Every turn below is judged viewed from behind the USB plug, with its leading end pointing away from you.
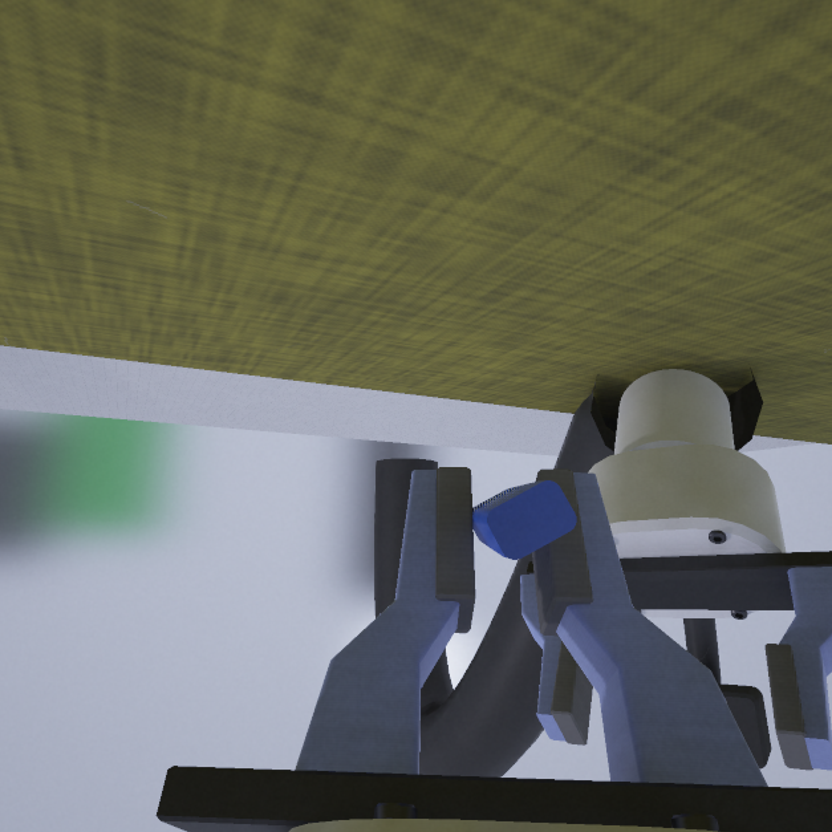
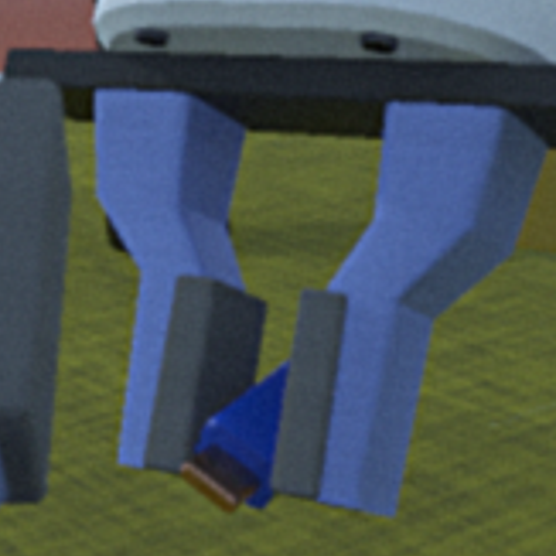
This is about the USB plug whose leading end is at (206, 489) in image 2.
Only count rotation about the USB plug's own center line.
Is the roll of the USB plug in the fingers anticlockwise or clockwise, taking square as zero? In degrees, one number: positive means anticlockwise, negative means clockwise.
29
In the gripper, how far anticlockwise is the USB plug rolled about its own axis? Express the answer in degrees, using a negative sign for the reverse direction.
29
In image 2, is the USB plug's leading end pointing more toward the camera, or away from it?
Toward
